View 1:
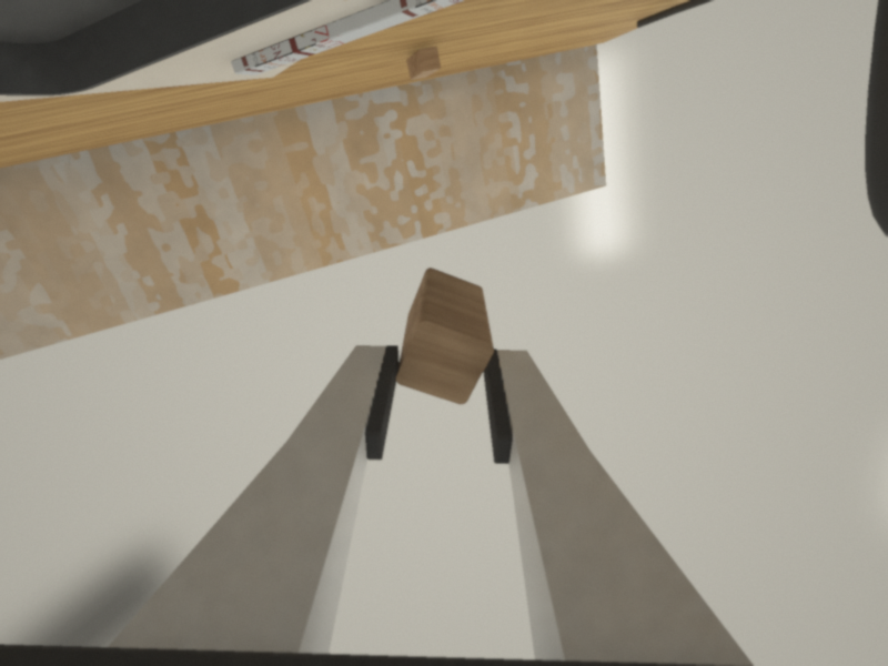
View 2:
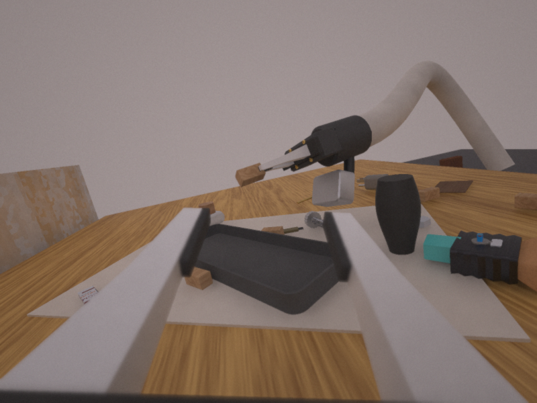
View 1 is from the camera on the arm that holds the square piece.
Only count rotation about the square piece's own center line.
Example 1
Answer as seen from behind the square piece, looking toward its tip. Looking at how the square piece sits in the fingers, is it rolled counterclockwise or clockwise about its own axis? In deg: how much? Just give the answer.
Clockwise, 20.0°

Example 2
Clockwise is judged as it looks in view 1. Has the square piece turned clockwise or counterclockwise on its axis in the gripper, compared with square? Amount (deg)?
Clockwise, 20.0°

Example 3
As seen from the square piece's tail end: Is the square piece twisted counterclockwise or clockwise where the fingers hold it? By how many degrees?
Clockwise, 20.0°

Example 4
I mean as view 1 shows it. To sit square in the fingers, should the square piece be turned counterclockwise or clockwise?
Counterclockwise
